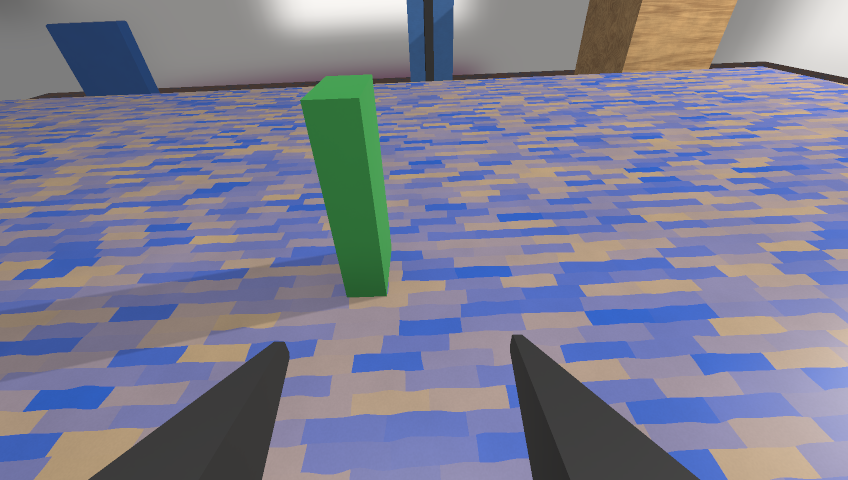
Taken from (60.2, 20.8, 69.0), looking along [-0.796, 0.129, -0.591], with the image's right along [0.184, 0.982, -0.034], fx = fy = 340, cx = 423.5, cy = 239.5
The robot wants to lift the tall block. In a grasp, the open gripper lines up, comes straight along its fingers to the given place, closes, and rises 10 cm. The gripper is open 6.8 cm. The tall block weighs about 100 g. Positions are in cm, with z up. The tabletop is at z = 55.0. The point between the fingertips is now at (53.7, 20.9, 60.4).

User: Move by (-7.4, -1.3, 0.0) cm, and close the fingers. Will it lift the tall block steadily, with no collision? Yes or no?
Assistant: No
